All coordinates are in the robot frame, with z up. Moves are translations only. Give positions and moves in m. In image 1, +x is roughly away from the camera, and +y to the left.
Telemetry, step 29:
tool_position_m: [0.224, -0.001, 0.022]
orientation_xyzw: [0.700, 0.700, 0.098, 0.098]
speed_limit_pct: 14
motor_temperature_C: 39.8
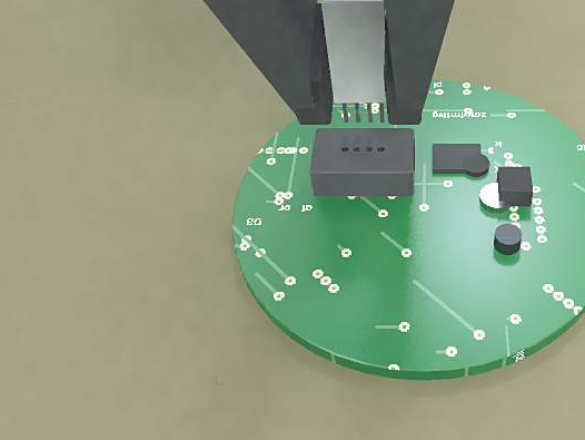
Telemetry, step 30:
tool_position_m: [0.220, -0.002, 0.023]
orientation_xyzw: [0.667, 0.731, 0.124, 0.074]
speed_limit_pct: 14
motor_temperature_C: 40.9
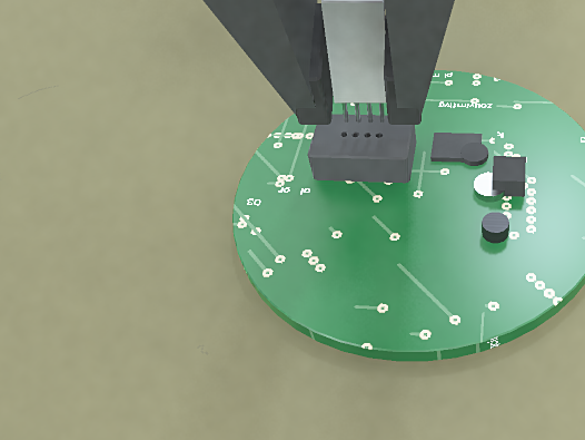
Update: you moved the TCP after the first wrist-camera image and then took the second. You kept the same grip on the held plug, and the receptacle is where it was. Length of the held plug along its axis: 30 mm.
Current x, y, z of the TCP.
[0.220, -0.002, 0.023]

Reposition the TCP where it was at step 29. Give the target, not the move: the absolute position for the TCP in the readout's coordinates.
[0.224, -0.001, 0.022]
